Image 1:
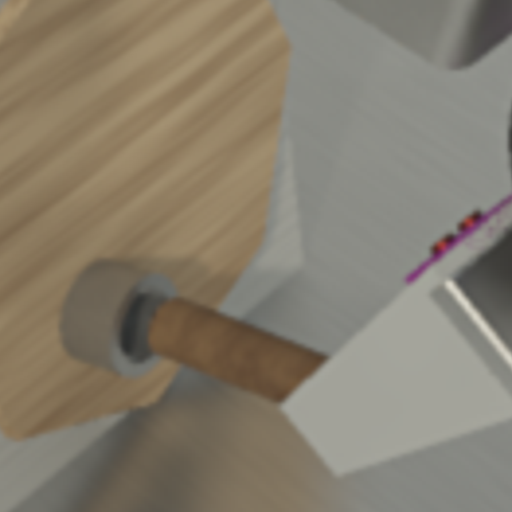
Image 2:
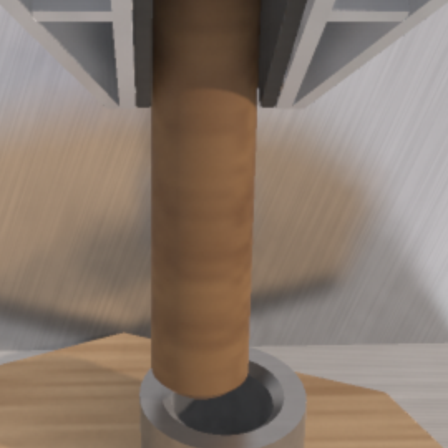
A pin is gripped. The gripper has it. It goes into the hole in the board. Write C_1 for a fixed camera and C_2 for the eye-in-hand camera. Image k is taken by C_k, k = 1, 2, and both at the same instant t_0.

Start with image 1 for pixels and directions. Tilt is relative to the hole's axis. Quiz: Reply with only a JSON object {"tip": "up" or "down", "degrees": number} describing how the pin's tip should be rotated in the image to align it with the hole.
{"tip": "down", "degrees": 3.5}
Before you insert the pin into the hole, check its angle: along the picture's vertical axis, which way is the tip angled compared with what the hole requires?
Up
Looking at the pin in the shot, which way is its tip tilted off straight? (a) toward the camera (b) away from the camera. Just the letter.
a
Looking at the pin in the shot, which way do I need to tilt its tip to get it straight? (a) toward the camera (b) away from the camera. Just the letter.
b
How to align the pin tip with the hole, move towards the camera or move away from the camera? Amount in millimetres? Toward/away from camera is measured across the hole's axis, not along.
Towards, 2 mm
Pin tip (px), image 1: (163, 323)
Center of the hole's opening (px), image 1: (145, 326)
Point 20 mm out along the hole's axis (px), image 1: (230, 353)
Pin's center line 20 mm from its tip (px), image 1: (247, 357)
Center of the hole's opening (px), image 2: (222, 392)
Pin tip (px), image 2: (199, 376)
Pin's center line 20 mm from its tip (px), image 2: (202, 230)
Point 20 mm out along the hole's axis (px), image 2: (223, 252)
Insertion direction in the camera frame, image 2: [0.02, 0.94, 0.33]
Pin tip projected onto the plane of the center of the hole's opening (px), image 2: (199, 390)
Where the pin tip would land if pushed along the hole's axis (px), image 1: (154, 320)
